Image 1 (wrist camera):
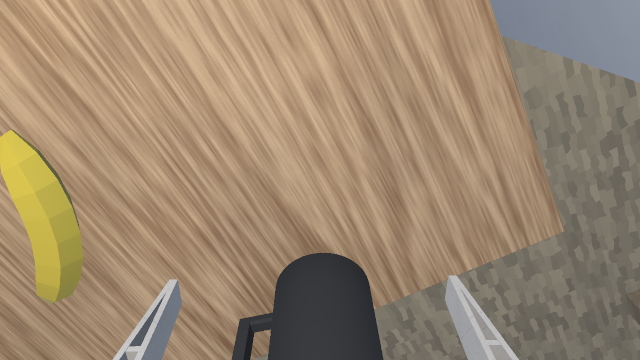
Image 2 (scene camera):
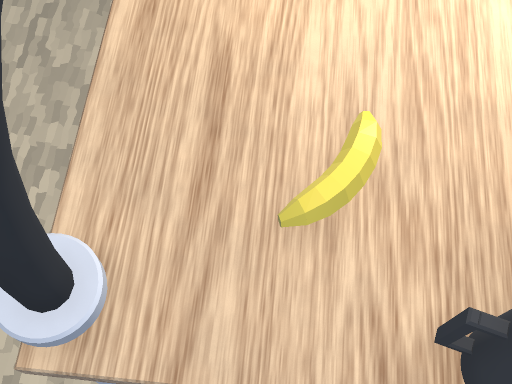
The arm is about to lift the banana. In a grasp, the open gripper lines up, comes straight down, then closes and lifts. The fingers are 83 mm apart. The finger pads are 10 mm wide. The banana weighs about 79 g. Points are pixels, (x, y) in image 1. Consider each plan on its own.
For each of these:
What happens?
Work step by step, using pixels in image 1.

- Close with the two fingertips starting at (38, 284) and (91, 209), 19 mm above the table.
Way in: a finger hits the banana at (37, 290).
Answer: A finger hits the banana on the way in.

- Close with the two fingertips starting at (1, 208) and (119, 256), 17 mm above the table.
Way in: clear.
The fingers overlap it by 13 mm from their tips.
They meet a corner or a slope.
That's too steep for friction to hold.
Answer: It slips out of the fingers as they lift.
